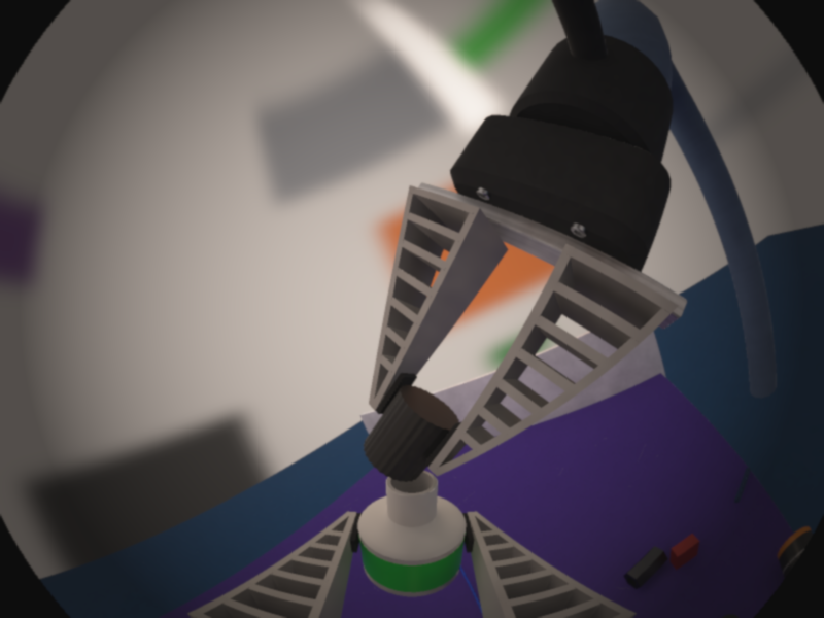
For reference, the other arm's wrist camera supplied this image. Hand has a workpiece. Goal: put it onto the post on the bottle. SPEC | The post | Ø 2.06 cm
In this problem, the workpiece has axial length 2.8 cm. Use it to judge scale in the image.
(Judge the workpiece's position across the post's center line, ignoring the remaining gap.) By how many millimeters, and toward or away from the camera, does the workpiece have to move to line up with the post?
4.2 mm toward the camera.

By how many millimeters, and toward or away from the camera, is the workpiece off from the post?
4.2 mm away from the camera.

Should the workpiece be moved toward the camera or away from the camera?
toward the camera

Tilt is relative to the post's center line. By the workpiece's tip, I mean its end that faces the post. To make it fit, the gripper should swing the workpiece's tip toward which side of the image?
Right

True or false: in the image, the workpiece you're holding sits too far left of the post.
True

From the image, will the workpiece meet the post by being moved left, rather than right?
No

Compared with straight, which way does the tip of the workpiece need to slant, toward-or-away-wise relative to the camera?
Toward the camera

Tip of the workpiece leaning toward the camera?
No

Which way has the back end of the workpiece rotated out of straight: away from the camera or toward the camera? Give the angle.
Toward the camera, 9°
